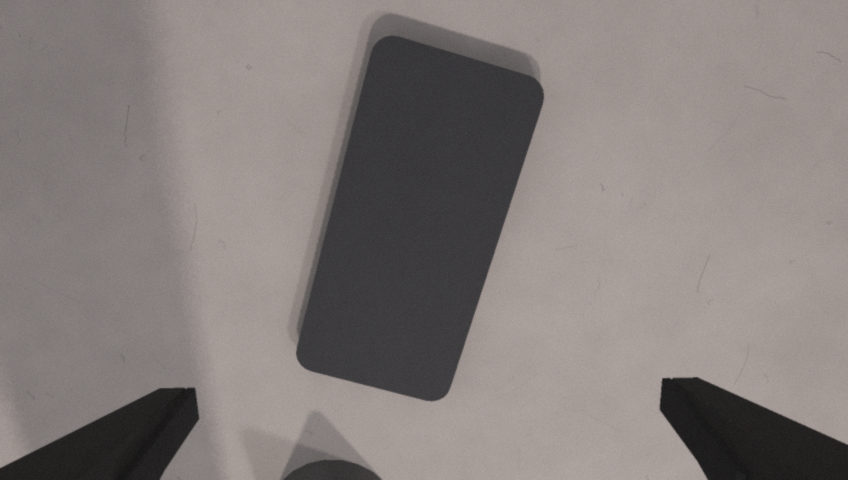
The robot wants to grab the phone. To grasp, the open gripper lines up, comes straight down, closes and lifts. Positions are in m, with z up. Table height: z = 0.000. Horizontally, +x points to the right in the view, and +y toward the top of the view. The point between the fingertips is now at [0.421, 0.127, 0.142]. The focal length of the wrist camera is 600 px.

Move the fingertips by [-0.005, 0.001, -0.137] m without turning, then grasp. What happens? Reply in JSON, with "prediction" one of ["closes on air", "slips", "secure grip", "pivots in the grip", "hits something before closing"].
{"prediction": "secure grip"}

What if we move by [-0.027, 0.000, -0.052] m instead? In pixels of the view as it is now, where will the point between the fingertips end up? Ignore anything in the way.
[332, 305]

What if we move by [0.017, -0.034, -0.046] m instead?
[486, 424]

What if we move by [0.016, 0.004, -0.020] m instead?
[498, 338]
